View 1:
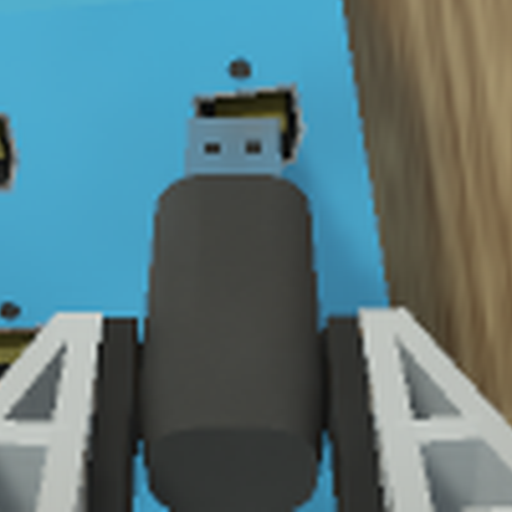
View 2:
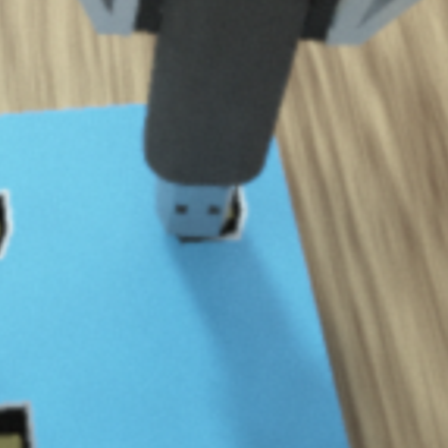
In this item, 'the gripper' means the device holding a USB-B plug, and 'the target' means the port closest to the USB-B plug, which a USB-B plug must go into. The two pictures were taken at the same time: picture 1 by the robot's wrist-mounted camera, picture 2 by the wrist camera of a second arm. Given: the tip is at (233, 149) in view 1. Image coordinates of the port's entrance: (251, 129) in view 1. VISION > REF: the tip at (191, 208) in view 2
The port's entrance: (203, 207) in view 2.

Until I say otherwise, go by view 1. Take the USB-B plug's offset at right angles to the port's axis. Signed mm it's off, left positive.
1.6 mm
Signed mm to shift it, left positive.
-1.6 mm
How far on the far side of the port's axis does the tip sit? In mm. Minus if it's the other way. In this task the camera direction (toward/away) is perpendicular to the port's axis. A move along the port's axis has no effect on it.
1.2
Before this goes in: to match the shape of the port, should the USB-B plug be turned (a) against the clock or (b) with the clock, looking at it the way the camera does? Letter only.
a
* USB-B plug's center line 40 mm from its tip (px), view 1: (232, 437)
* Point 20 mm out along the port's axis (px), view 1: (253, 251)
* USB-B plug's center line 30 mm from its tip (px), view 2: (226, 35)
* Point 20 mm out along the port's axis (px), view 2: (226, 100)
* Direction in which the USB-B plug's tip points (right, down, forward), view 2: [-0.01, 0.55, 0.84]
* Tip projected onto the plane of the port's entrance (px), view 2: (189, 216)
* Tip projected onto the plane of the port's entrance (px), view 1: (233, 140)
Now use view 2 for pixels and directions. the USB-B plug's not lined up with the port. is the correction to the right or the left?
to the right
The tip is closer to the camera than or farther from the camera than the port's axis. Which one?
Closer
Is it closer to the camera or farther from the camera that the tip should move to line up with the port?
Farther
